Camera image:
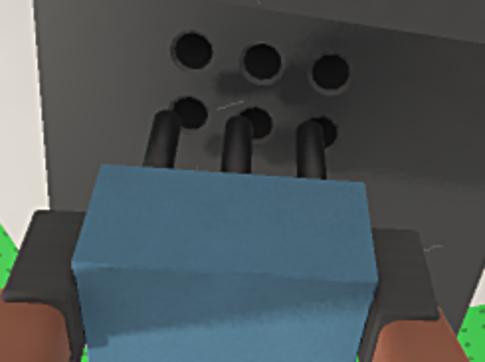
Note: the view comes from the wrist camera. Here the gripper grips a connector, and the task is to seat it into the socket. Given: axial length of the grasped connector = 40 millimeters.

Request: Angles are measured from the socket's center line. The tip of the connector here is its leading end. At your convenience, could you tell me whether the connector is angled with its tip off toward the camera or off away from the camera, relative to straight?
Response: Toward

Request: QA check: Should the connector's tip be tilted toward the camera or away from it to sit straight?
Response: The tip should be tilted 6.2° away from the camera.

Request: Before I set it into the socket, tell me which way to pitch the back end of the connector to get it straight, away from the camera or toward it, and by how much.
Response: Toward the camera by 6.2°

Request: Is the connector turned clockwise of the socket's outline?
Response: No.

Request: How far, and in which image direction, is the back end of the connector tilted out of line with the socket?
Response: 5.4° to the right

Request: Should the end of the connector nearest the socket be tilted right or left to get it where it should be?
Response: right

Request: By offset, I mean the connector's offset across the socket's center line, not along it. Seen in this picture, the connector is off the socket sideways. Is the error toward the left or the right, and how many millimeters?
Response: Toward the left, 1 mm

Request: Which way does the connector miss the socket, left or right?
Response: left

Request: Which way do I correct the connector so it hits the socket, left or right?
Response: right

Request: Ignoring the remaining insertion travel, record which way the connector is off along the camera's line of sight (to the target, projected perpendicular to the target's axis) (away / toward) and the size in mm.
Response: Away, 8 mm
